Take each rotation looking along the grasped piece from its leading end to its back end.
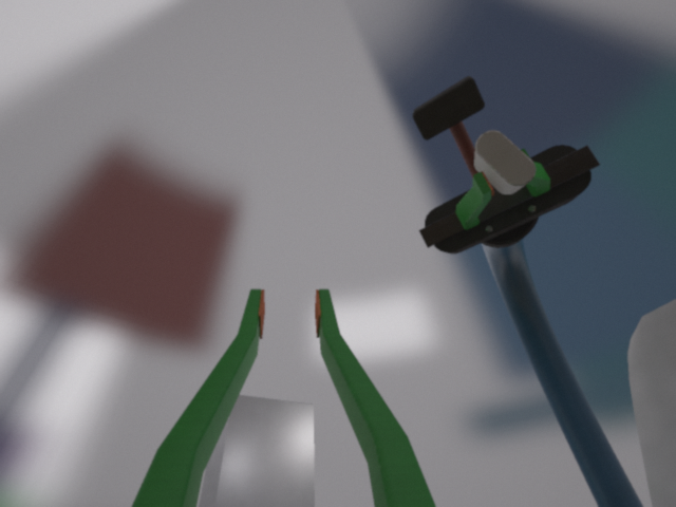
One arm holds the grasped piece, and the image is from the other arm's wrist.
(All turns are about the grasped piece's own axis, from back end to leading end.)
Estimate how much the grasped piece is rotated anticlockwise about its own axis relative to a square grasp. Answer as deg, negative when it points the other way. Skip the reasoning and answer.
16
